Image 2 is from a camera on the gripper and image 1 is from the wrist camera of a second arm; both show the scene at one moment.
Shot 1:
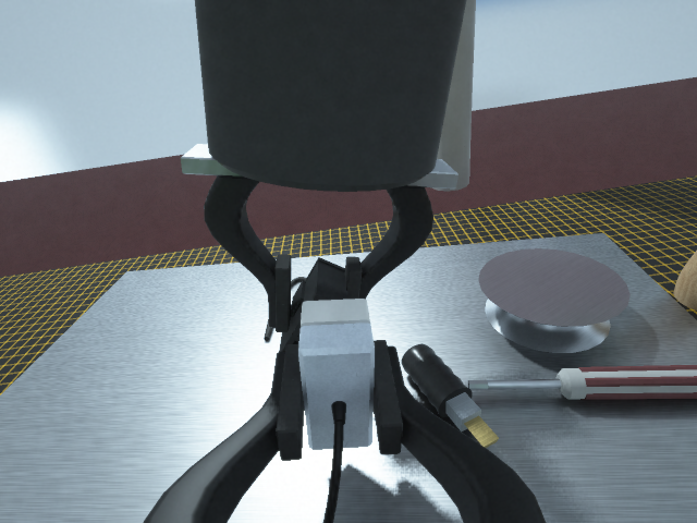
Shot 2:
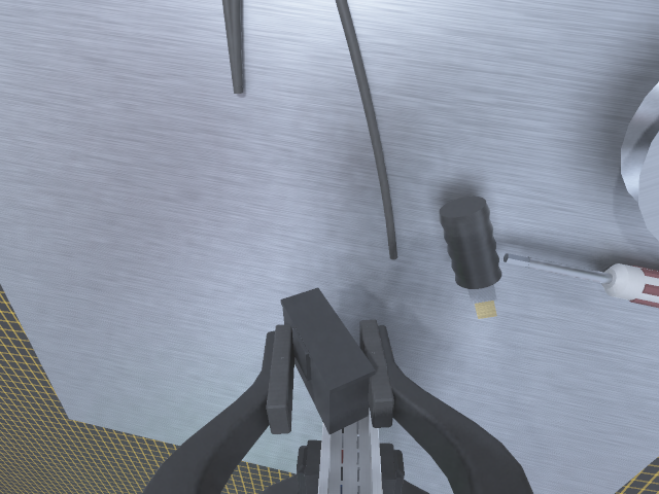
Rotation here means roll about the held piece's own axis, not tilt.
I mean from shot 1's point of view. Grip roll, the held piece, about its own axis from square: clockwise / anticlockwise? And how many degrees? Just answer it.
clockwise, 23.4°
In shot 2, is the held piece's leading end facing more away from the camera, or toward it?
away
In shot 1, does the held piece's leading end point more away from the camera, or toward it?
toward
